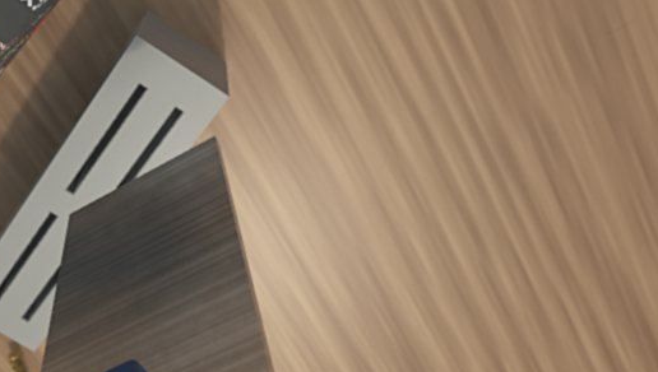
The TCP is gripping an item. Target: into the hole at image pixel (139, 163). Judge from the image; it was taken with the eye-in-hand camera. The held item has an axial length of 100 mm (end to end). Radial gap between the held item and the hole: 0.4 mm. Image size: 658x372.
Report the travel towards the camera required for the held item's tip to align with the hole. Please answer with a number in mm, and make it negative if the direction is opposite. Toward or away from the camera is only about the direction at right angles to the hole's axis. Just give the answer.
-14.9
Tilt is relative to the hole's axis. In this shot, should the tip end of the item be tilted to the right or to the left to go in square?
It should be tilted to the right.
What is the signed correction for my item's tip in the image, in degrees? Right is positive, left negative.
6°
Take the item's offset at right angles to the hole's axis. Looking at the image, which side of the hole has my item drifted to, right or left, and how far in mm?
Right, 1.8 mm
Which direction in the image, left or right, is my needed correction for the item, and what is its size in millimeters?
Left, 1.8 mm
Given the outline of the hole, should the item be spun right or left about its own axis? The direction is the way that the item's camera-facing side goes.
left
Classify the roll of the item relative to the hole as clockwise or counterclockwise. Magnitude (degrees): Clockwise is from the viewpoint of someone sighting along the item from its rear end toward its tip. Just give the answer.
25 deg clockwise
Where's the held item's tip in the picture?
(142, 178)
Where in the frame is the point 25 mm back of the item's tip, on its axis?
(142, 229)
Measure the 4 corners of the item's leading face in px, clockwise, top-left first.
(69, 213), (214, 135), (219, 141), (74, 219)
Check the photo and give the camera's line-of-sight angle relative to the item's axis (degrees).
31
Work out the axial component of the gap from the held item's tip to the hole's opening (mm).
39.4
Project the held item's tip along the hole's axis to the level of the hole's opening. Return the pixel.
(153, 127)
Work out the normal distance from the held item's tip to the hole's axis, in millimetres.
15.0
